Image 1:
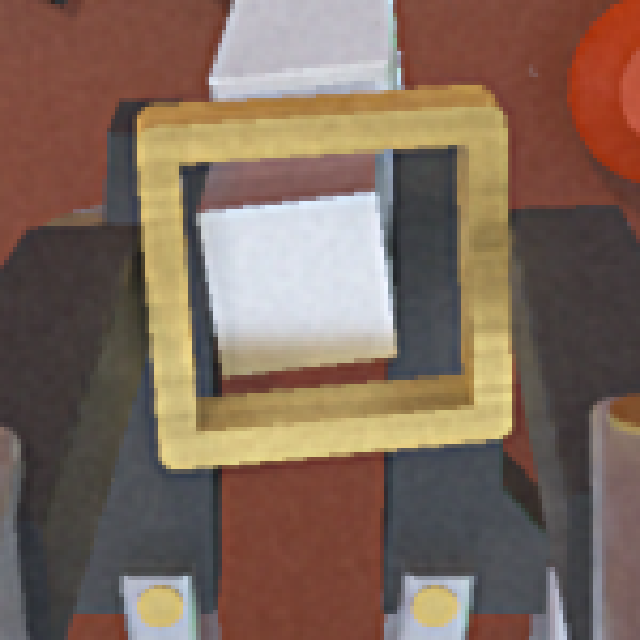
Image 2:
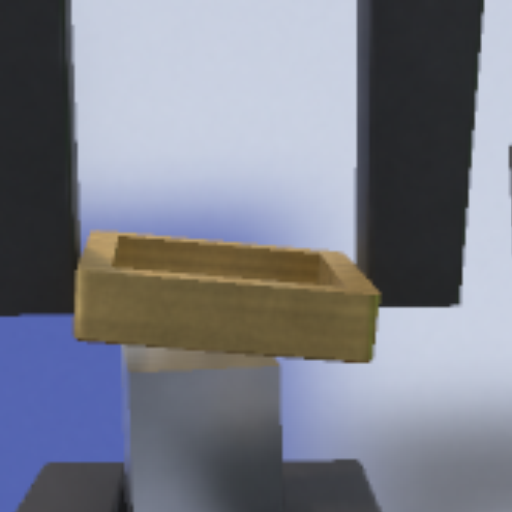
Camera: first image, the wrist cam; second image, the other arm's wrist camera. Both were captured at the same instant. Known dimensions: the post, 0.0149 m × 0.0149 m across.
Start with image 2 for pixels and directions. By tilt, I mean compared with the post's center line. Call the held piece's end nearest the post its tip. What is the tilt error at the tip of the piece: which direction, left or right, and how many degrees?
Left, 6°
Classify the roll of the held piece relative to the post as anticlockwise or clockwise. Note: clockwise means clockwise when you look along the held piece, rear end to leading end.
Clockwise
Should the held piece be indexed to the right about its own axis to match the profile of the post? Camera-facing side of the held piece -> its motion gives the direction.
Yes
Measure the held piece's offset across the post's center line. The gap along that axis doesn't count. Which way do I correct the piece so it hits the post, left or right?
left
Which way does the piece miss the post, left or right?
right
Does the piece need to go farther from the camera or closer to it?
Closer to the camera, by 3.1 mm.
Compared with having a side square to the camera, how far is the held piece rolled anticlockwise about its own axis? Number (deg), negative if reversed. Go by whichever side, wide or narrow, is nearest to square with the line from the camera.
3
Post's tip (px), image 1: [298, 286]
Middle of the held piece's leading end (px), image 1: [324, 261]
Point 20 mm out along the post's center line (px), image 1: [289, 383]
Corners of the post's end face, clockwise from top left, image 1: [197, 213], [376, 192], [396, 356], [223, 377]
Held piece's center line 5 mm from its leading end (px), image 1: [329, 282]
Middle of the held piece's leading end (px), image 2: [218, 323]
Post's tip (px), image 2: [197, 352]
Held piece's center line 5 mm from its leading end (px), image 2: [223, 276]
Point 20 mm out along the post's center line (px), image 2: [193, 156]
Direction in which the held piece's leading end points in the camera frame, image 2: [-0.10, 0.97, 0.21]
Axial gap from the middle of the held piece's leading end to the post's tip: 2.3 mm
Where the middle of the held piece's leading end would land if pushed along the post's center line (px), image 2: [219, 345]
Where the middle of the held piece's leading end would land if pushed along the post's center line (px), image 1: [325, 251]
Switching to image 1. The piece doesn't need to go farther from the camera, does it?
Yes, it does.
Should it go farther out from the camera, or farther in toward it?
Farther out from the camera, 3.3 mm.
